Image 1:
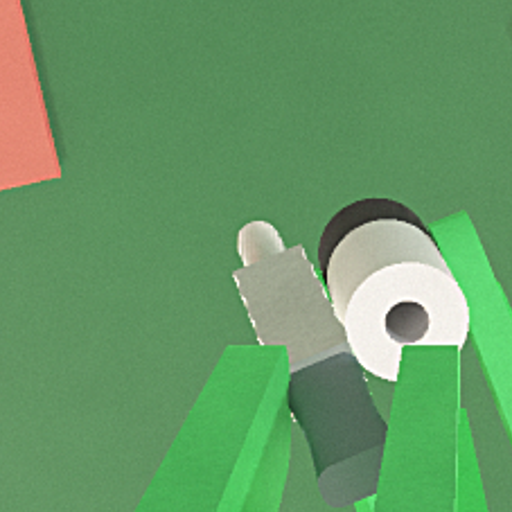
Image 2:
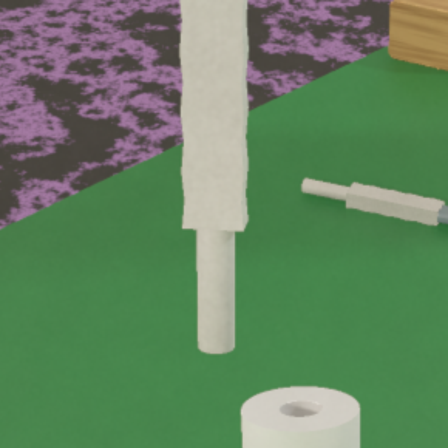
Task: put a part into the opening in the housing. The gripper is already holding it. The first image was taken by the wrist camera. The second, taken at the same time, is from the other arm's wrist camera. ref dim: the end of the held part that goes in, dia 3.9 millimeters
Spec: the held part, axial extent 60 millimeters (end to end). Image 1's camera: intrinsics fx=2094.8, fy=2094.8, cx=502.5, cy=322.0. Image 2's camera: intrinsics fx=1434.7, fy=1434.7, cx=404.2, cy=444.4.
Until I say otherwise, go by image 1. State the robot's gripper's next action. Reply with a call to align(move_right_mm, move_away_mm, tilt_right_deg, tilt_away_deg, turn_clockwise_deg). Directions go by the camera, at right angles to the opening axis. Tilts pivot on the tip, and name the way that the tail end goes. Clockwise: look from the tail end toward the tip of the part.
align(10.3, 13.3, -2, 1, 0)
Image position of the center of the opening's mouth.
(407, 322)
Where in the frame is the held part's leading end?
(257, 241)
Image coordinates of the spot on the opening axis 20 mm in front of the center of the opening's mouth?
(441, 396)
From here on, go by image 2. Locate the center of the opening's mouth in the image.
(300, 408)
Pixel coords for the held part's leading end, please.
(216, 348)
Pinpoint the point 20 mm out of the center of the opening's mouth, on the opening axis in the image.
(295, 214)
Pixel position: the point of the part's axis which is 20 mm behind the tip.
(215, 165)
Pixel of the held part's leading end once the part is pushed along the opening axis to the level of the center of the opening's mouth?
(217, 361)
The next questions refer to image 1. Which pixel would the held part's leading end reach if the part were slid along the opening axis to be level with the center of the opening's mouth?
(256, 236)
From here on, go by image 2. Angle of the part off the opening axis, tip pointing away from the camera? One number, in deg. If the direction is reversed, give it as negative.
-1
